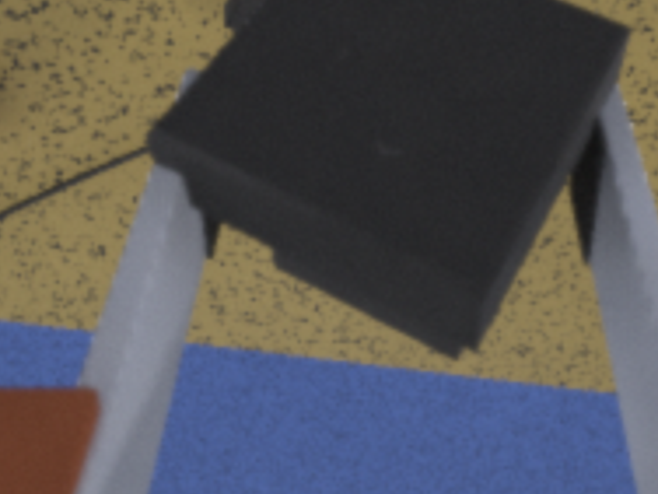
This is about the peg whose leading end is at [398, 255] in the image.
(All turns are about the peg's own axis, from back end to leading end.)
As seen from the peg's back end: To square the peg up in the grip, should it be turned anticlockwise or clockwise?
anticlockwise
